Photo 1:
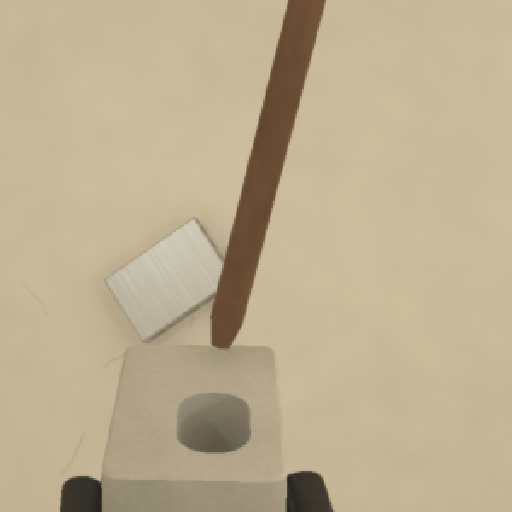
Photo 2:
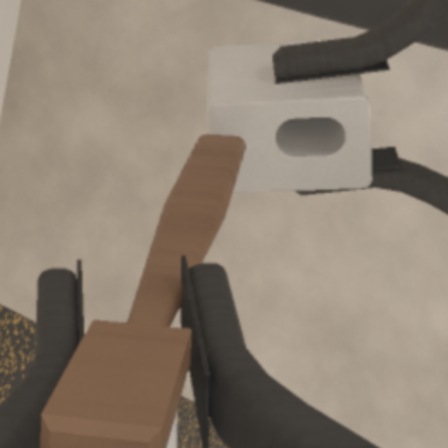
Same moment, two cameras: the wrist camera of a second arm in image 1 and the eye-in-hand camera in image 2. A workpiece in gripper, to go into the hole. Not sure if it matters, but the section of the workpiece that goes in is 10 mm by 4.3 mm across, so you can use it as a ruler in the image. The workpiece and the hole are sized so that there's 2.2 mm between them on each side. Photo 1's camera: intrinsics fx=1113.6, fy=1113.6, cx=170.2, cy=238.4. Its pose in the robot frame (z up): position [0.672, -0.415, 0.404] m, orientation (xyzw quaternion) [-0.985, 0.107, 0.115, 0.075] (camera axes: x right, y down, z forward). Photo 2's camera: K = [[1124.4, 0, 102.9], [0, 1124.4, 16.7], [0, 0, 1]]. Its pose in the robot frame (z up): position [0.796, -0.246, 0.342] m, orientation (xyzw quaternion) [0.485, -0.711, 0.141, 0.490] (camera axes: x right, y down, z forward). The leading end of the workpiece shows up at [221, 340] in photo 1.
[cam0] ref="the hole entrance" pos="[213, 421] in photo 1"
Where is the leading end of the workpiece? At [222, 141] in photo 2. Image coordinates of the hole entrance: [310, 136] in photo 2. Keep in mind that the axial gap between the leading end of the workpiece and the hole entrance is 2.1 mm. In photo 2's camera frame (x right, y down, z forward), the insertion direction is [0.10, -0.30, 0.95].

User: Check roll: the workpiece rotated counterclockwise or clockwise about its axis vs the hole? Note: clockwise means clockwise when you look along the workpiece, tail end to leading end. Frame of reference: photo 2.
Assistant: Clockwise
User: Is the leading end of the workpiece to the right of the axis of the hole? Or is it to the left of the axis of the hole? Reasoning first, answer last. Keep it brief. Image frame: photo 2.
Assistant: Leading end at [222, 141], hole at [310, 136]
Gap along the axis ≈ 2.1 mm
Pushed straight in, it lands at [222, 137]
Its miss has a component of 87.3 px left
Scale that way ≈ 4.88 px/mm
Offset = 87.3 / 4.88 = 17.9 mm
Final answer: Left
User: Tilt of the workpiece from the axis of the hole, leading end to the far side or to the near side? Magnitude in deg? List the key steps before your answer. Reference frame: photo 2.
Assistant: Leading end at [222, 141]
50 mm back along its center line: [197, 203]
If it were straight, that would be at [221, 266]
The difference has a component of 60.0 px to the near side
At about 5.5 px/mm, that's 60.0 / 5.5 = 10.9 mm
Its tail end leans asin(10.9 / 50) = 13° that way, so its leading end points to the far side
Final answer: 13° to the far side
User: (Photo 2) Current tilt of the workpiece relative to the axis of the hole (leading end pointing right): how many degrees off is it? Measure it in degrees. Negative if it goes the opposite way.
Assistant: 3
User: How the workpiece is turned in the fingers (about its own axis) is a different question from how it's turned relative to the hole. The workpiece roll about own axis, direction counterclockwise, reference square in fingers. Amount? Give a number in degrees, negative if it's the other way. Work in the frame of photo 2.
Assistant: -3
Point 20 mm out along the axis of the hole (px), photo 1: [215, 264]
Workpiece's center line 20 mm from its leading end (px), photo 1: [257, 198]
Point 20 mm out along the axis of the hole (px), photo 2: [317, 179]
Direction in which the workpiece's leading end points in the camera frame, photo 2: [0.19, -0.09, 0.98]
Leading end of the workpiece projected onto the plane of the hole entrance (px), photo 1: [221, 354]
